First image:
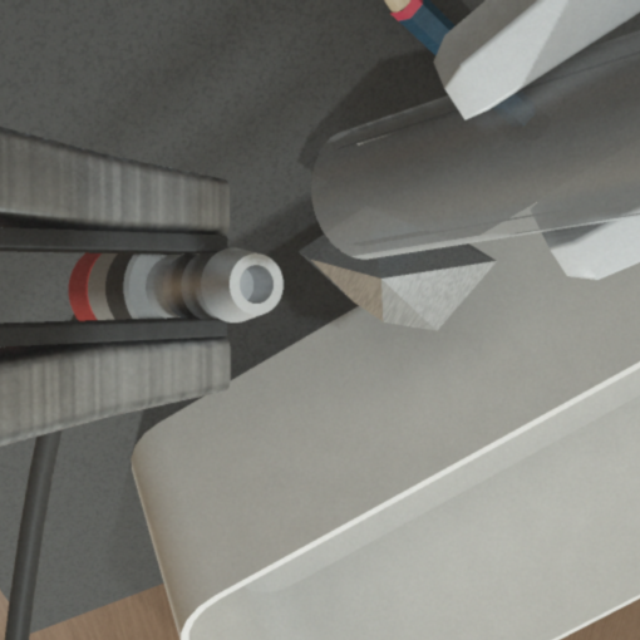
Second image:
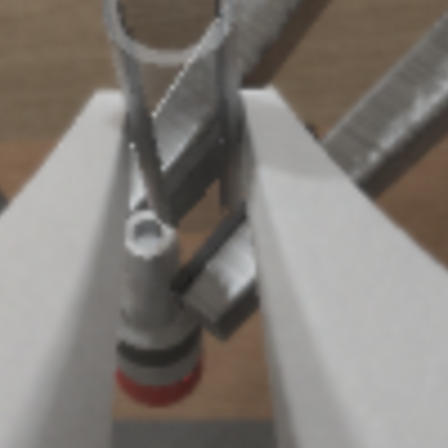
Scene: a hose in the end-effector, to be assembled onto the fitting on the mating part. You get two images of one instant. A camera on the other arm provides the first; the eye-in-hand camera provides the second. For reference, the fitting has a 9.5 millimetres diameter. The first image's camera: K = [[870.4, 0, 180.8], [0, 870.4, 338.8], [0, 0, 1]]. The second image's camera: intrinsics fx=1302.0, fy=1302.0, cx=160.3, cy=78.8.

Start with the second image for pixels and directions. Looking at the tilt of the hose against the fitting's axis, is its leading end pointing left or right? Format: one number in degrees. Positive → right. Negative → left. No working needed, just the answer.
+3
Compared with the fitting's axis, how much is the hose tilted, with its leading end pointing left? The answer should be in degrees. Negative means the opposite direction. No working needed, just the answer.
-3
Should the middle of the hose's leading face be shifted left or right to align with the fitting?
left
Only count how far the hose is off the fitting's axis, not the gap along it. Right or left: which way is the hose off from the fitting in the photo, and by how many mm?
Right, 6.6 mm
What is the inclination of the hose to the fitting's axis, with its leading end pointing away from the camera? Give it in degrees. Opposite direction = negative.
+8
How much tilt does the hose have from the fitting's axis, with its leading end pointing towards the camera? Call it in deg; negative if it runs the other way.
-8
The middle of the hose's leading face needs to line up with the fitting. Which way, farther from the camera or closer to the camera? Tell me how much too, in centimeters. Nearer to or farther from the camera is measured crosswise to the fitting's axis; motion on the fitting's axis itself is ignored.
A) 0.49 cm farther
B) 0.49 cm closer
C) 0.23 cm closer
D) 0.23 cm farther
A
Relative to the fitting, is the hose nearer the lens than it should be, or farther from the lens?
Nearer
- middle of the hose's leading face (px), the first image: (358, 195)
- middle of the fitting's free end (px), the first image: (256, 284)
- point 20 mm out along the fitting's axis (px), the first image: (354, 280)
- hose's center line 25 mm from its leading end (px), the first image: (599, 135)
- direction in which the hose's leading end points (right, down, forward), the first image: [-0.53, 0.03, 0.85]
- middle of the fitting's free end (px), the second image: (147, 233)
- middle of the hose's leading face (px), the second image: (194, 188)
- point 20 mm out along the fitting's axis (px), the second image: (142, 165)
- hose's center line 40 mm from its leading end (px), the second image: (175, 50)
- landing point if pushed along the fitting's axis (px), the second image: (195, 262)
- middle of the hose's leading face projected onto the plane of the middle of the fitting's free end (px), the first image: (248, 216)
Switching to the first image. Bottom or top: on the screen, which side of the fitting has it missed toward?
top
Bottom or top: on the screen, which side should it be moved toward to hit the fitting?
bottom
